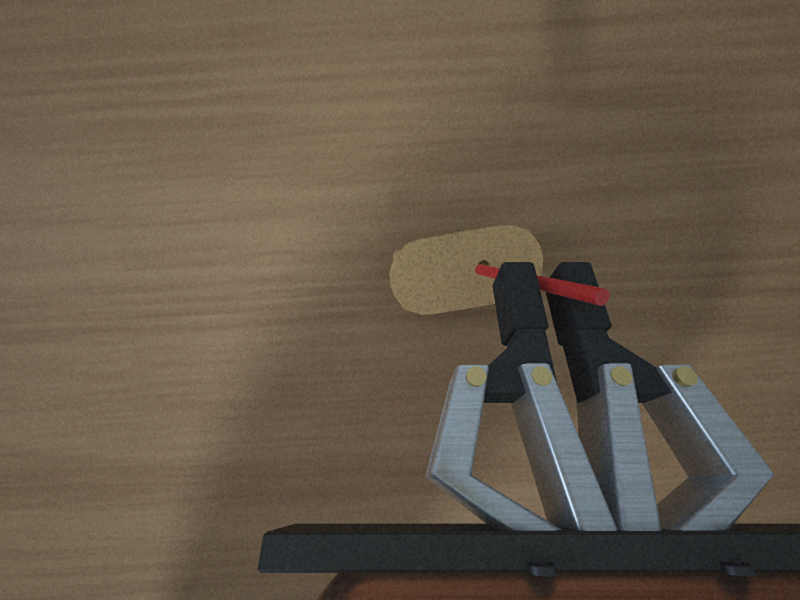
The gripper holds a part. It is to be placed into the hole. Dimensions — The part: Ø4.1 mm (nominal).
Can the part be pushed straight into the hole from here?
No. Swing the part's tail end 17° to the left, pivoting on its tip. Shift the part 2.9 mm to the right and 0.9 mm toward the top of the picture. Then guide it straight in.
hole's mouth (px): (483, 265)
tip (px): (479, 269)
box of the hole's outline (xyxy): [478, 260, 489, 271]
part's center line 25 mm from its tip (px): (518, 278)
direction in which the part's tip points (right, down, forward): [-0.29, -0.20, 0.94]
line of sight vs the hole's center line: 15°
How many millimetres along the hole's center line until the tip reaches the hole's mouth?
Can't tell exactly when looking along the axis: about 0 to 8 mm. A look from the side would settle it.
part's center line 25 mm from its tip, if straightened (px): (497, 278)
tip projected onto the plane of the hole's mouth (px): (476, 268)
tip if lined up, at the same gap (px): (487, 267)
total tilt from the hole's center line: 17°
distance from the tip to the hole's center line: 3.0 mm
